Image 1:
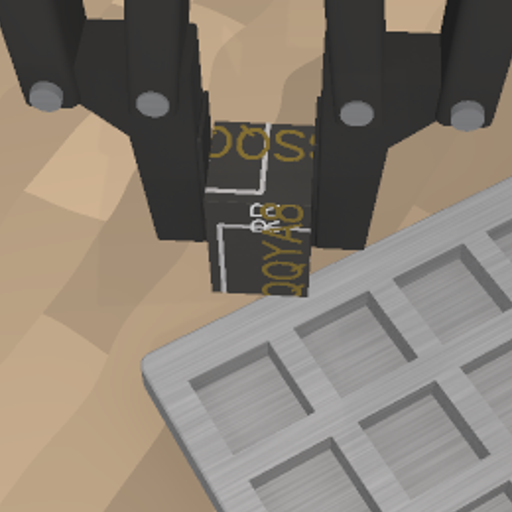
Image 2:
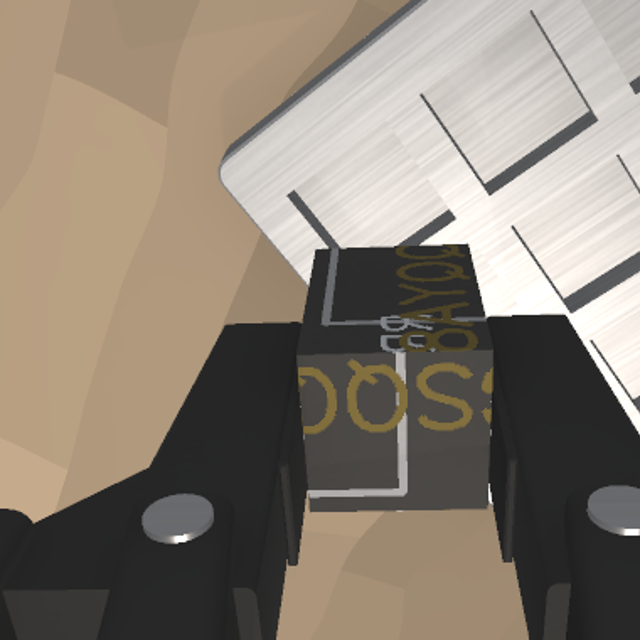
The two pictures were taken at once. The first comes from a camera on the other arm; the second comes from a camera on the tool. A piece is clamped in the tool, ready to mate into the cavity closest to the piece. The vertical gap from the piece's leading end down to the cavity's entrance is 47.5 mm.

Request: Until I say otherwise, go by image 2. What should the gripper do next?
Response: Twist the piece 34° counterclockwise, as seen from its tail end. Move the piece 2 mm left and 3 mm away from the camera. Then slide it straight in.

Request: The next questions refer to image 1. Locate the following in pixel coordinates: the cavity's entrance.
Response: [251, 396]

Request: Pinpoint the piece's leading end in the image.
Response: [263, 255]

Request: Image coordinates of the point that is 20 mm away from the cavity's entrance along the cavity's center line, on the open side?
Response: [250, 348]

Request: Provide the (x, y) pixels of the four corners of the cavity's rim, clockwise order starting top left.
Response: [188, 380], [268, 340], [315, 411], [233, 455]

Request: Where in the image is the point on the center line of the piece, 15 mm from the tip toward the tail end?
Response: [262, 203]

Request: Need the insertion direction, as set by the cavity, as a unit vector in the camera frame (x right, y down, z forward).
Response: [0.00, 0.57, 0.82]

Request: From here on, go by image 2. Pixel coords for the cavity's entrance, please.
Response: [371, 207]

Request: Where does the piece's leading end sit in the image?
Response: [393, 316]

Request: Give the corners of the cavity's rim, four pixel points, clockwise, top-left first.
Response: [286, 195], [385, 120], [456, 218], [359, 286]

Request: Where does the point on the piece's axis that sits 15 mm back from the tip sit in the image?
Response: [395, 379]

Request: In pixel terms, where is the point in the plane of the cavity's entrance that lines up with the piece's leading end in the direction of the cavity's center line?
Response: [384, 186]

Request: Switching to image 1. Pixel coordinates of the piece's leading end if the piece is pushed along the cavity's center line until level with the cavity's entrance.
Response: [262, 383]
